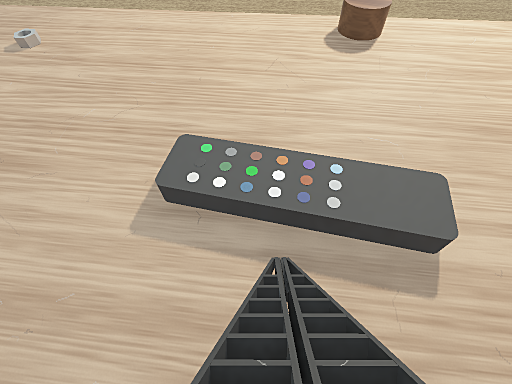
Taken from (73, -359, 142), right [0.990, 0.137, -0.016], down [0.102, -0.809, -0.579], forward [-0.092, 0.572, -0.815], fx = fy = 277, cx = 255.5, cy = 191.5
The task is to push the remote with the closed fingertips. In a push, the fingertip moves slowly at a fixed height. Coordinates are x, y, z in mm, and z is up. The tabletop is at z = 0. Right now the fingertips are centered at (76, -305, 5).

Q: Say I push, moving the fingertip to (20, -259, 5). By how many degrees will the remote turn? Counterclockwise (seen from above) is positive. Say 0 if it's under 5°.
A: -11
